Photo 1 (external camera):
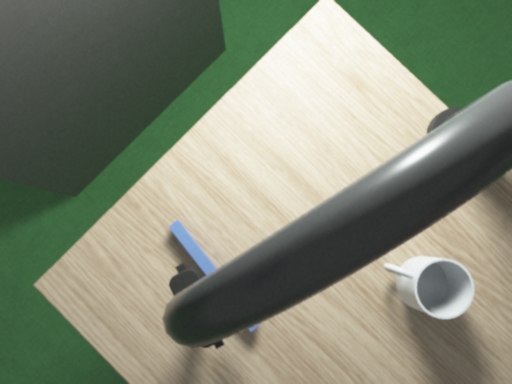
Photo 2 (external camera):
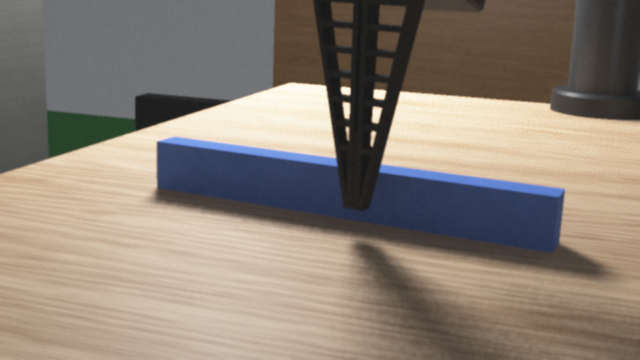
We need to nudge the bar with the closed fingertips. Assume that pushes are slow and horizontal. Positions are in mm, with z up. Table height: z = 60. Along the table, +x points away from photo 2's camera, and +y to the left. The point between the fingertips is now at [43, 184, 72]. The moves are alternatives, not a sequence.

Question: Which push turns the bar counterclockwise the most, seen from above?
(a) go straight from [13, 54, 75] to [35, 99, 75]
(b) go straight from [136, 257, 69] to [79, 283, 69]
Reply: (b)
